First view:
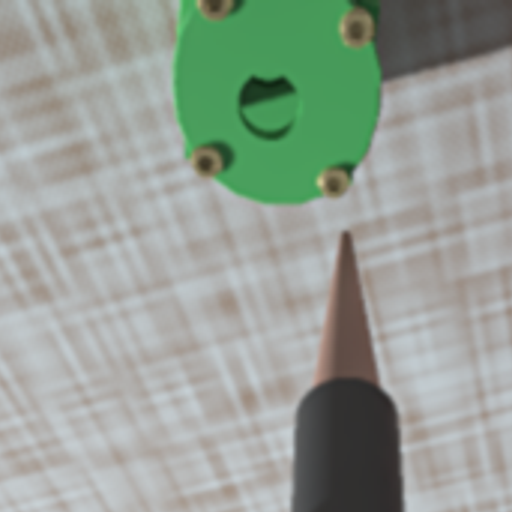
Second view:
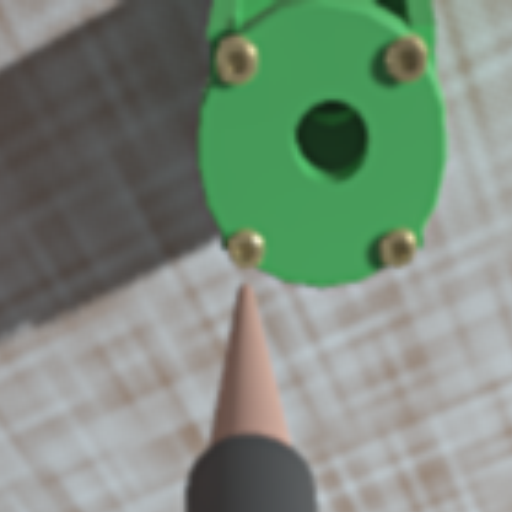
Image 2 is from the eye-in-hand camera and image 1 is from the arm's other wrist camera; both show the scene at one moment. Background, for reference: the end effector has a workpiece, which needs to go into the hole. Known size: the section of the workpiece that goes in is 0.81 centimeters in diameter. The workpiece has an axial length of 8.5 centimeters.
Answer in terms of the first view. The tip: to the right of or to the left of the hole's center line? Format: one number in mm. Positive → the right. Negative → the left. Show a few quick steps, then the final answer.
Tip at x=345, y=236, hole at x=269, y=106
Gap along the axis ≈ 38.6 mm
Pushed straight in, it lands at x=328, y=112
Its miss has a component of 58.6 px to the right
Scale that way ≈ 6.72 px/mm
Offset = 58.6 / 6.72 = 8.7 mm
Final answer: 8.7
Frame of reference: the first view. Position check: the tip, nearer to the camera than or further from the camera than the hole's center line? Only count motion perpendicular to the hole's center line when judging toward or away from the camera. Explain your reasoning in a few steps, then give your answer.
The first view: tip at x=345, y=236, hole at x=269, y=106
The second view: tip at x=244, y=291, hole at x=331, y=142
Let g be the gap along the axis, d the offset away from the first view's camera, and s the offset to the right in the first view
s ≈ 8.7 mm
In the first view it looks 13.8 mm out along the axis: 0.34 g + 0.94 d - 0.07 s = 13.8
In the second view it looks 12.8 mm out along the axis: 0.32 g - 0.93 d + 0.21 s = 12.8
Solving: g = 38.4 mm, d = 1.4 mm
Final answer: Further
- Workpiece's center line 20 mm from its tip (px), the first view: x=346, y=324
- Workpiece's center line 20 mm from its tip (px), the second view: x=247, y=385
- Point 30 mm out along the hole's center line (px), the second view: x=331, y=248
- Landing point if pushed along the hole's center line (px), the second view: x=259, y=149
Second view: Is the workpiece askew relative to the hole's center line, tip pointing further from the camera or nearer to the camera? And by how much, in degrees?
1 deg further
